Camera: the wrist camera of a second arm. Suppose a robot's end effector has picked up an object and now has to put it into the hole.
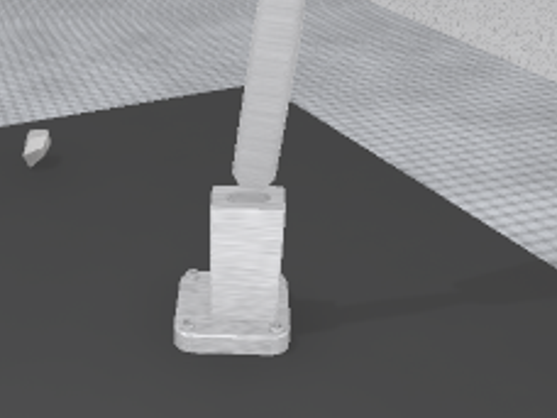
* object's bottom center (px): x=251, y=185
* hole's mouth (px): x=247, y=197

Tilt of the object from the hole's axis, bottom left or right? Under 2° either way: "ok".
left

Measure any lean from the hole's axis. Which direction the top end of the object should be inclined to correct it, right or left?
It should be inclined to the left.

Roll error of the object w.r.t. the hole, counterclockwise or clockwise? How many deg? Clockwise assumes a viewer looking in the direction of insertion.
clockwise, 8°
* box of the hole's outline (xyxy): [226, 192, 270, 202]
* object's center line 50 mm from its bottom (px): x=275, y=40

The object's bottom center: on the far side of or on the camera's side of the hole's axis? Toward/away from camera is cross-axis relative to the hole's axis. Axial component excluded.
camera's side

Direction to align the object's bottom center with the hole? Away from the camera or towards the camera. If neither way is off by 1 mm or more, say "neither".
away
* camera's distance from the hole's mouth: 28.7 cm
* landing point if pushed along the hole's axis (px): x=251, y=203
